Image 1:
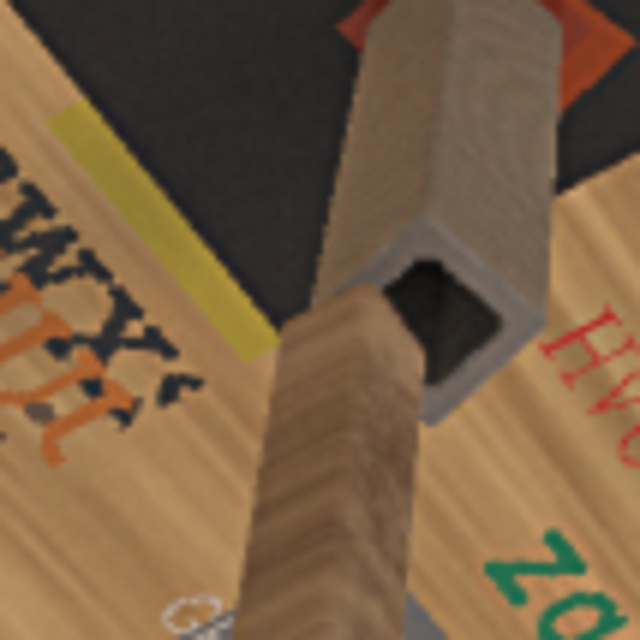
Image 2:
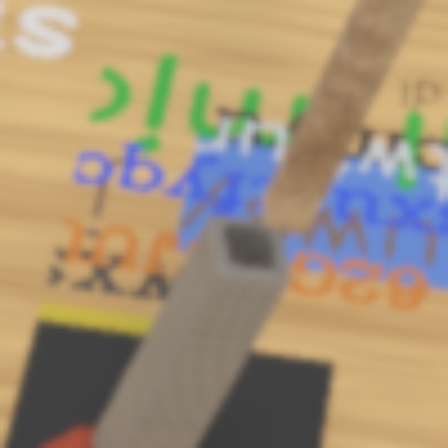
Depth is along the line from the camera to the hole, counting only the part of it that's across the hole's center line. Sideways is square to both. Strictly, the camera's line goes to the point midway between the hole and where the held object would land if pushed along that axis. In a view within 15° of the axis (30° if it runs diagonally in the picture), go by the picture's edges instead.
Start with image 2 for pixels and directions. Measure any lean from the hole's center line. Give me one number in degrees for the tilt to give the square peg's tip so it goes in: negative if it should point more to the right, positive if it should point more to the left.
+2°
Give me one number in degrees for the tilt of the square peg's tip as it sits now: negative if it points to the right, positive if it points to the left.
-2°
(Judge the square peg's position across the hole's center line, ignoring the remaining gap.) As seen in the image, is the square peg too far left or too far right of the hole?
Too far right
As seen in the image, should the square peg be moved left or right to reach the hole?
Left
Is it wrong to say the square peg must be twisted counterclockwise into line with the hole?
No
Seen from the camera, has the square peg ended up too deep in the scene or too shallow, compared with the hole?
Too deep
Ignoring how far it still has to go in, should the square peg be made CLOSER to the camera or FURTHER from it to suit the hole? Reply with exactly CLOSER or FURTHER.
CLOSER
